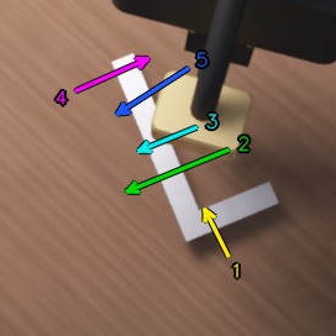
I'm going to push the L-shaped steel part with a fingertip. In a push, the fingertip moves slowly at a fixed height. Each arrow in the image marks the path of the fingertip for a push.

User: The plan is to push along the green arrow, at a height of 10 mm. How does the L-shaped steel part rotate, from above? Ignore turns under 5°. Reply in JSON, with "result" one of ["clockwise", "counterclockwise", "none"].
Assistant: {"result": "clockwise"}
